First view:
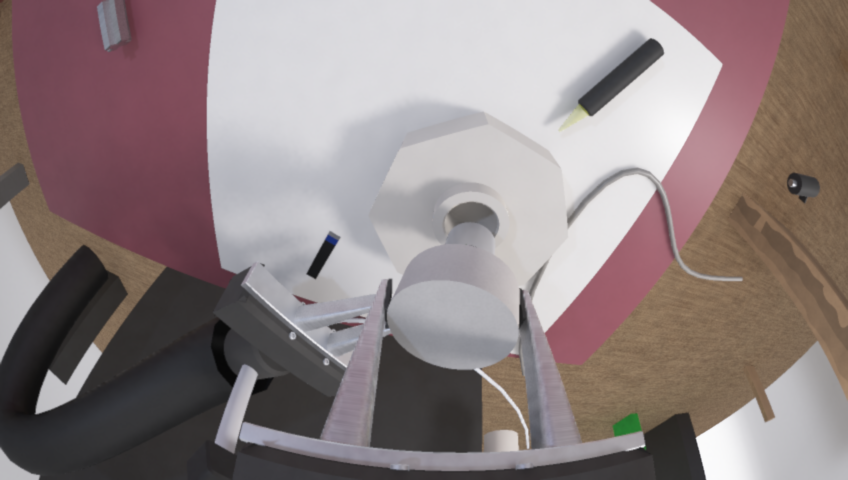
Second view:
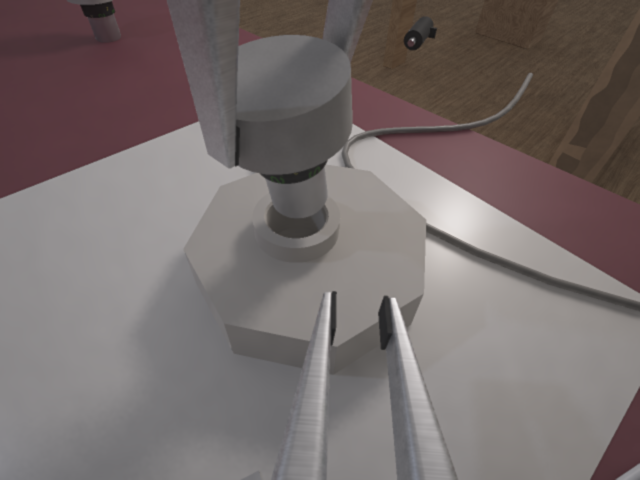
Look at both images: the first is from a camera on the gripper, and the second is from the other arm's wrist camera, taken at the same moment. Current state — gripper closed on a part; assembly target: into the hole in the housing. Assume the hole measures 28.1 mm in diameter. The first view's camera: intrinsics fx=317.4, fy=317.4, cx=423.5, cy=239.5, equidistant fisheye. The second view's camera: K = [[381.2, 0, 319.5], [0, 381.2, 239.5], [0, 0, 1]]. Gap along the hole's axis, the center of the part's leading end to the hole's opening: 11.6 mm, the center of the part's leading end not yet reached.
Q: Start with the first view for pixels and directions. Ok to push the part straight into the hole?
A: Not yet. Swing the part's rear end 8 degrees right and 4 degrees to the far side, pivoting on its leading end. Shift the part 2.2 mm to the near side. Then push it straight in.
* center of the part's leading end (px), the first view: (471, 242)
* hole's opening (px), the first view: (471, 225)
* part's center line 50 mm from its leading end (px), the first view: (454, 314)
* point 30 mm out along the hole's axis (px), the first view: (472, 263)
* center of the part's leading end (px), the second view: (300, 197)
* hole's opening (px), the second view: (296, 214)
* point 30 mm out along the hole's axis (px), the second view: (295, 161)
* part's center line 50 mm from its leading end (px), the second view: (279, 97)
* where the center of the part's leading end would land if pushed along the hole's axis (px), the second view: (300, 216)
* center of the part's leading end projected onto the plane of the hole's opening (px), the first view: (470, 229)
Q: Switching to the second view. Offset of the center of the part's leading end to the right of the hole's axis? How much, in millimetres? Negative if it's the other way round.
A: 1.8
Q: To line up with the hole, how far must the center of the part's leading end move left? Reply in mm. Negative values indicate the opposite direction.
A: 1.8
